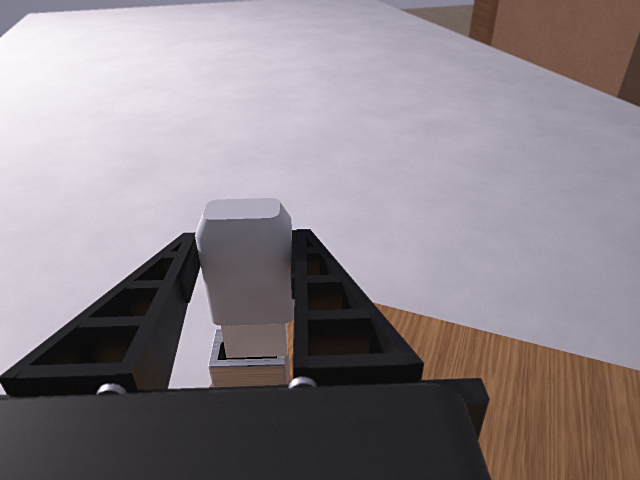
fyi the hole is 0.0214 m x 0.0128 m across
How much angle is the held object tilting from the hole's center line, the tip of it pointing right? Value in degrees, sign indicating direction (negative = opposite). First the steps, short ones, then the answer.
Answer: Tip at (258, 344)
50 mm back along its center line: (243, 220)
If it were straight, that would be at (243, 223)
The difference has a component of 0.5 px right
At about 3.51 px/mm, that's 0.5 / 3.51 = 0.1 mm
Its top leans asin(0.1 / 50) = 0° that way
Answer: 0
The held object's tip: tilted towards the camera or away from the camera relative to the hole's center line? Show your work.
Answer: Tip at (258, 344)
50 mm back along its center line: (243, 220)
If it were straight, that would be at (243, 223)
The difference has a component of 2.6 px away from the camera
At about 1.85 px/mm, that's 2.6 / 1.85 = 1.4 mm
Its top leans asin(1.4 / 50) = 2° that way, so its tip points towards the camera
Answer: Towards
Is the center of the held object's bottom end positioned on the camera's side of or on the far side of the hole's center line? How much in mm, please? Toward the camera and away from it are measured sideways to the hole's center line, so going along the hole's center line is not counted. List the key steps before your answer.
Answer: Tip at (258, 344), hole at (248, 345)
Gap along the axis ≈ 8.9 mm
Pushed straight in, it lands at (260, 361)
Its miss has a component of 17.5 px towards the camera
Scale that way ≈ 2.08 px/mm
Offset = 17.5 / 2.08 = 8.4 mm
Answer: 8.4 mm to the camera's side
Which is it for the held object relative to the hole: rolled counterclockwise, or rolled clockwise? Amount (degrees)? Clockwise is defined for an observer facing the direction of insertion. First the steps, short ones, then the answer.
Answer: Across its tip, its midline runs from (228, 345) to (288, 343)
Matched to the hole, that would run from (228, 345) to (288, 343)
So it's rolled about 0°
Answer: 0°
